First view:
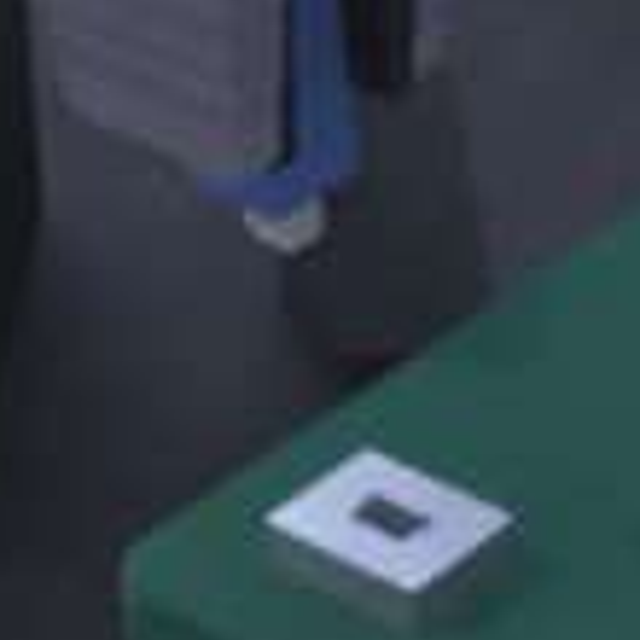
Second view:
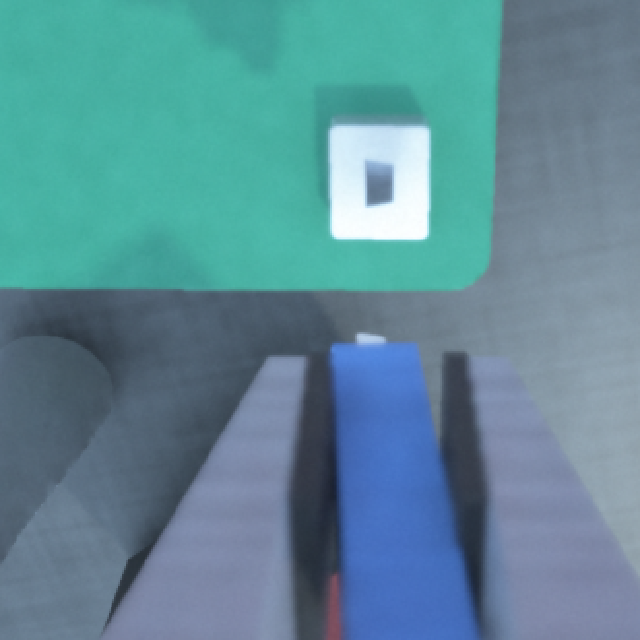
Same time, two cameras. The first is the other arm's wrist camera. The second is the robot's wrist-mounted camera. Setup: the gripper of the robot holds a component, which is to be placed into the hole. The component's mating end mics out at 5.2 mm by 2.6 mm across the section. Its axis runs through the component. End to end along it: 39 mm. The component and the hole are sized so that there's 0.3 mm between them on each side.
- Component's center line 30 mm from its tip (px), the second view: (400, 602)
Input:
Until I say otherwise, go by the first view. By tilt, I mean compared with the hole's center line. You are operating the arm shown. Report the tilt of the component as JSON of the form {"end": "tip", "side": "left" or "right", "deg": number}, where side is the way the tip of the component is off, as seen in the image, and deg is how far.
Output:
{"end": "tip", "side": "right", "deg": 4}
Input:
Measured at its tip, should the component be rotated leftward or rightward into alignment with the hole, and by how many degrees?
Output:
Leftward, 4°
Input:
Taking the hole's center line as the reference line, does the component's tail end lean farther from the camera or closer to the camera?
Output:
Closer
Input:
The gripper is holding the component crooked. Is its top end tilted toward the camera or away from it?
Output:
toward
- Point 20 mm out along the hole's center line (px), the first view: (382, 270)
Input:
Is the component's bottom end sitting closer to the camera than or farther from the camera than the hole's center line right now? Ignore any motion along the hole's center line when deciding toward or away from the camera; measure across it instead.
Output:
Farther
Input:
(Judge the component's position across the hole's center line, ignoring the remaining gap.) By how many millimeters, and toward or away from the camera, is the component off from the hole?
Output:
6.8 mm away from the camera.
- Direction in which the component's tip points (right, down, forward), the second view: [-0.09, -0.41, 0.91]
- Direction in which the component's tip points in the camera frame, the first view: [0.03, 0.83, 0.55]
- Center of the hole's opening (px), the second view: (379, 183)
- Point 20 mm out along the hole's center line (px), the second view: (374, 270)
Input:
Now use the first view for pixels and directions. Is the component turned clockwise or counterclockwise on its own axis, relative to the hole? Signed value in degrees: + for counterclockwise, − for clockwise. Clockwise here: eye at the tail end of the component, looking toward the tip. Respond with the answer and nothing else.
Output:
-2
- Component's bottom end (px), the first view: (283, 237)
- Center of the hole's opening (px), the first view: (389, 518)
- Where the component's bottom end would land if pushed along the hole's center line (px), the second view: (374, 258)
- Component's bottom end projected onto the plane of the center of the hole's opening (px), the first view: (293, 466)
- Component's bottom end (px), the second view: (369, 350)
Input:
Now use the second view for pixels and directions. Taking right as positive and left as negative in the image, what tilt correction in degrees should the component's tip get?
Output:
6°
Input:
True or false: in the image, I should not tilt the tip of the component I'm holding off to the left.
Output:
True
